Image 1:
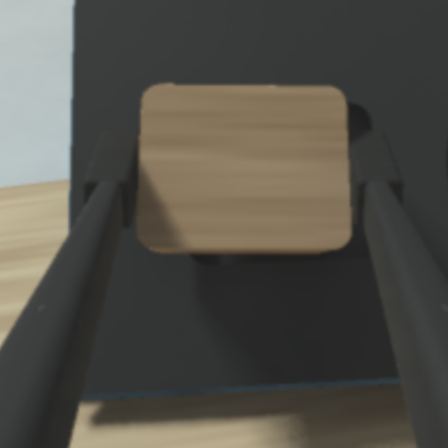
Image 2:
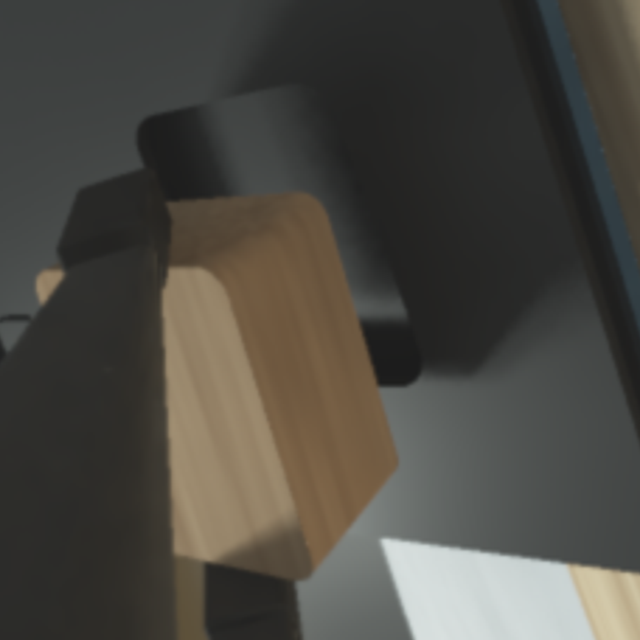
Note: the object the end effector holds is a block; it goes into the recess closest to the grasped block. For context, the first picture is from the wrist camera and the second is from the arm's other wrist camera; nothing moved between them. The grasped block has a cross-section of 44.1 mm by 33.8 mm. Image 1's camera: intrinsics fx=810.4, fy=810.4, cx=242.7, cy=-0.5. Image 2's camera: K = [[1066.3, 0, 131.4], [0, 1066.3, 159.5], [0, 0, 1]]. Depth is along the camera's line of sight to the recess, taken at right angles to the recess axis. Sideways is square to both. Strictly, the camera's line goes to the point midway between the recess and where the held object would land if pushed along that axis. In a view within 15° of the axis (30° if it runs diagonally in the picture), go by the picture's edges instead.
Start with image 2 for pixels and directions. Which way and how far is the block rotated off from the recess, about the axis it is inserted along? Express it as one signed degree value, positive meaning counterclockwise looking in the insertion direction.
-3°
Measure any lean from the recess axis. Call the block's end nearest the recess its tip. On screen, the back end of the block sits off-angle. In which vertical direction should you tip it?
Down
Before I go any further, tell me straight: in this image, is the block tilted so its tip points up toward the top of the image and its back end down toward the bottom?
No
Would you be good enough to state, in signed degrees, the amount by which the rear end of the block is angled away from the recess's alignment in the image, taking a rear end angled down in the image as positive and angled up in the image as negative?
-2°
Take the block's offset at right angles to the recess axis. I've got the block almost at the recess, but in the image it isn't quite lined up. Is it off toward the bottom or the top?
bottom
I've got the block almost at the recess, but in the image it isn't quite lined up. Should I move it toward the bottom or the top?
top
